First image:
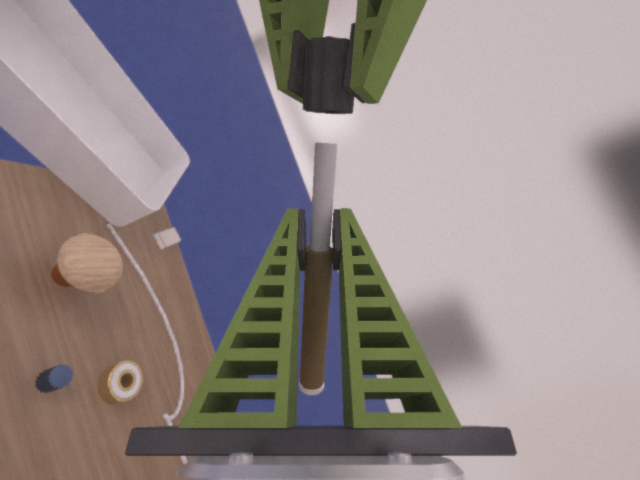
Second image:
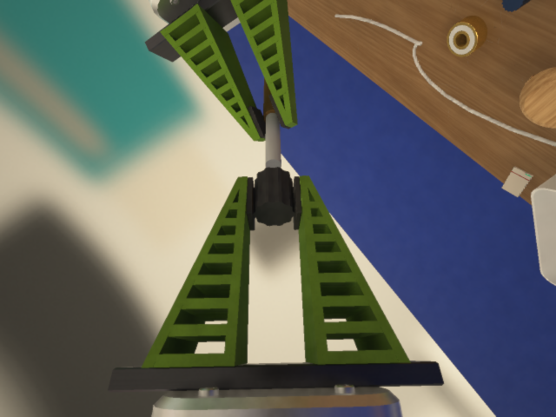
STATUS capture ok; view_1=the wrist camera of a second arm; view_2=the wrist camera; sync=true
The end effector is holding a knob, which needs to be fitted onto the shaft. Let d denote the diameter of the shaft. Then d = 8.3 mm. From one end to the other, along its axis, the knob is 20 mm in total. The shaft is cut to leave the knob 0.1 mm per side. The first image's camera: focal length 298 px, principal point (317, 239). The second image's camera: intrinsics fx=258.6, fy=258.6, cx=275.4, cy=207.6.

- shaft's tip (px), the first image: (326, 143)
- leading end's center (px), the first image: (328, 111)
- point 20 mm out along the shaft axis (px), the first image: (329, 82)
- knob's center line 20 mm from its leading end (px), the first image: (331, 47)
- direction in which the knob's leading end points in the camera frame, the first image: [-0.05, 0.95, 0.31]
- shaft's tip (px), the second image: (273, 165)
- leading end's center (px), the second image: (273, 180)
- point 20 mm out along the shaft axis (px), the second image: (273, 195)
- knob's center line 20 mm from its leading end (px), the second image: (274, 213)
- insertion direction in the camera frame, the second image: [-0.02, -0.79, 0.62]
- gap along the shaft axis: 11 mm
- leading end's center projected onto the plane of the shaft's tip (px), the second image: (273, 165)
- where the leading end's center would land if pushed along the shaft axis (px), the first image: (326, 143)

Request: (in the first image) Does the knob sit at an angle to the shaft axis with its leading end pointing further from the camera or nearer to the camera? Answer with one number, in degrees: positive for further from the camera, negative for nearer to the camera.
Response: 0

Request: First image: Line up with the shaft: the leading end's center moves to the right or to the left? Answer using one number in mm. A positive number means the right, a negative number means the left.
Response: 0
